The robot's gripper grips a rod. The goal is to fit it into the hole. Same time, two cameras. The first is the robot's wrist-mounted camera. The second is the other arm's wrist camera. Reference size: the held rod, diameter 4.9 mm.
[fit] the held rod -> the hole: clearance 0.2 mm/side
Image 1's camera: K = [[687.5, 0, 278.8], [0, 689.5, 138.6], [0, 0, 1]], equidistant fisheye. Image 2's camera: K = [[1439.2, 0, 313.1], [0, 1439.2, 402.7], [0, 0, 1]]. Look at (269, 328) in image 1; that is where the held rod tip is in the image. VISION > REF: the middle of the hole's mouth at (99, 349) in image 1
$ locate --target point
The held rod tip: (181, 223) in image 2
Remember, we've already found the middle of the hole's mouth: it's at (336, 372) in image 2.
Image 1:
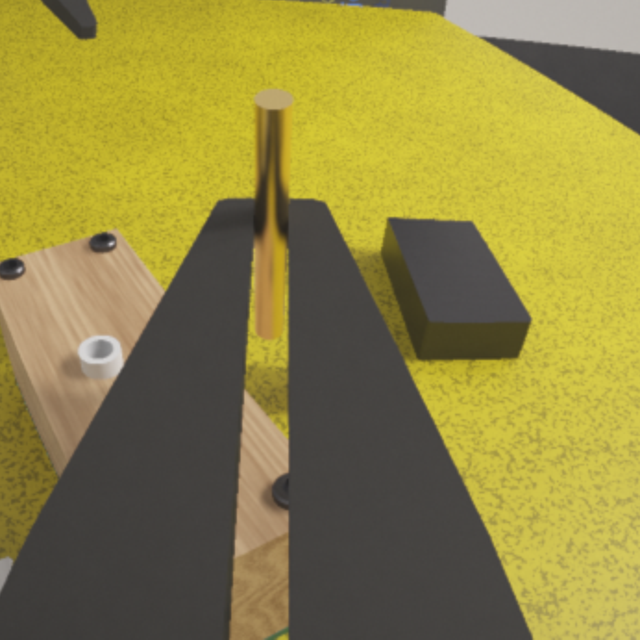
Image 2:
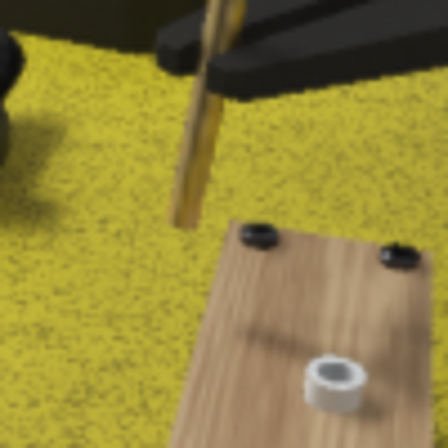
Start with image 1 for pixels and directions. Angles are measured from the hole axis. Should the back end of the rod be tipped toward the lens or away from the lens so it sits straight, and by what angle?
Away from the lens, 10.4°
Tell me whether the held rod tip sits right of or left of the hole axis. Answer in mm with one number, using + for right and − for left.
30.2
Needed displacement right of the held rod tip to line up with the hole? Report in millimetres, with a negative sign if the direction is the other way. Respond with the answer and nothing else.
-30.2
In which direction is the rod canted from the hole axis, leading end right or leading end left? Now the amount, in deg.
right, 1.3°
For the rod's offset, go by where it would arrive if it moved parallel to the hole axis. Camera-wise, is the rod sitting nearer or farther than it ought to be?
nearer
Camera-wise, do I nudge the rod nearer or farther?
farther
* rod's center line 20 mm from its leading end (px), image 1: (270, 244)
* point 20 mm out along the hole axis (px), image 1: (83, 260)
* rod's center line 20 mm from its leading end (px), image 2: (210, 87)
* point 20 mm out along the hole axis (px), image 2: (359, 241)
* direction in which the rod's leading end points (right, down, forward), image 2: [-0.23, 0.88, 0.41]
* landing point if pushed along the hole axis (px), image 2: (176, 277)
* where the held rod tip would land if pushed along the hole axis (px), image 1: (269, 365)
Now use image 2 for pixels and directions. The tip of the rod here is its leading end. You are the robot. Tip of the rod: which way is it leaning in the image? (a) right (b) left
b
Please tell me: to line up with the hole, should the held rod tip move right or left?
right
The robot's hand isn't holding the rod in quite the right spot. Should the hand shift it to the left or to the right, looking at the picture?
It should shift it to the right.
